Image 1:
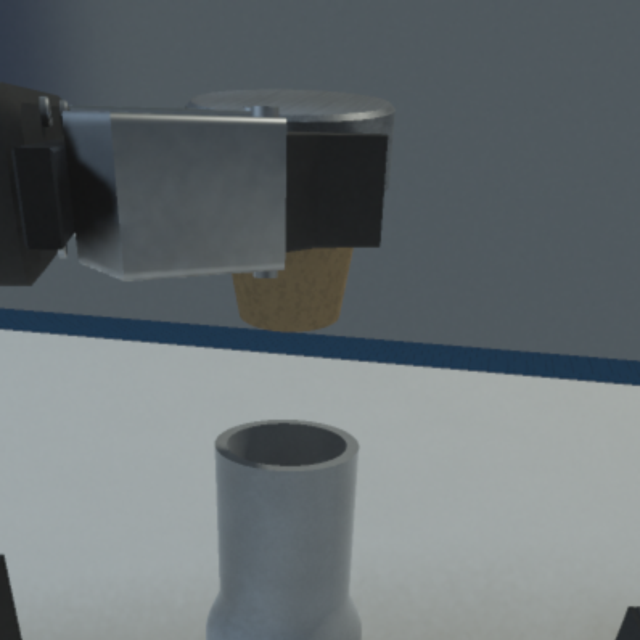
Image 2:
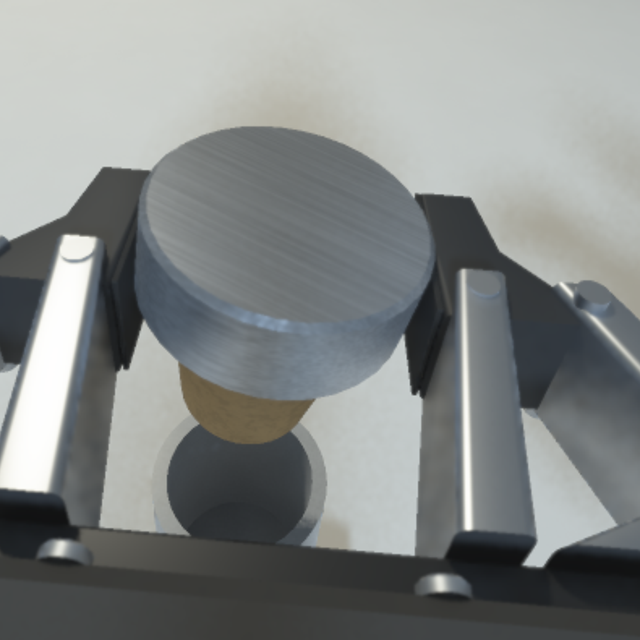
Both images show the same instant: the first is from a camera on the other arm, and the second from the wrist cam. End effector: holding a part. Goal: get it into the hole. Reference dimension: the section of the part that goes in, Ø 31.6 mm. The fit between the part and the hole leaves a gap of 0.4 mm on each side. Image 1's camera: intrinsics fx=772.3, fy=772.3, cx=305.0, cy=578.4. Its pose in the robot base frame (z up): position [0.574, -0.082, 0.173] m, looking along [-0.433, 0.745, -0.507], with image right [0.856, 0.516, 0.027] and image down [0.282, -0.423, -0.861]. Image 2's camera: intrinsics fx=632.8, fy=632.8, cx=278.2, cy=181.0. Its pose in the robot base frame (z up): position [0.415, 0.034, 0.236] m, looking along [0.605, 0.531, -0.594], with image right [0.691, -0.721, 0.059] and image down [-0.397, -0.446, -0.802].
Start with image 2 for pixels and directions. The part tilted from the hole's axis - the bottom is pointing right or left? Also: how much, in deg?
7° left
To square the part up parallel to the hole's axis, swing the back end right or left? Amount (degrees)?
7° left
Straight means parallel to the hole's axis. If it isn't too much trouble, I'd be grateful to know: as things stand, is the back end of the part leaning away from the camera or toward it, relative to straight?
Toward
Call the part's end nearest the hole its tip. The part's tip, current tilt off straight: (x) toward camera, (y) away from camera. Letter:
y
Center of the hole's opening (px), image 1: (287, 443)
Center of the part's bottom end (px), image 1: (289, 314)
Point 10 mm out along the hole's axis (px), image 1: (287, 407)
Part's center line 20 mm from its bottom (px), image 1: (290, 227)
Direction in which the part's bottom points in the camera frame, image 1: [-0.02, 0.79, 0.61]
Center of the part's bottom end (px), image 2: (246, 382)
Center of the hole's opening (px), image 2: (240, 475)
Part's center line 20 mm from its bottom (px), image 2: (263, 316)
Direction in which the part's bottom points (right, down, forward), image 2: [-0.18, 0.77, 0.61]
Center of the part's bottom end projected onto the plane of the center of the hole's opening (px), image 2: (241, 475)
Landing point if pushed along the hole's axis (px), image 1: (287, 443)
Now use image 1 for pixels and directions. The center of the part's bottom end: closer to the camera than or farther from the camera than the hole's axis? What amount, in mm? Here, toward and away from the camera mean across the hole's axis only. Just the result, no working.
0.3 mm closer
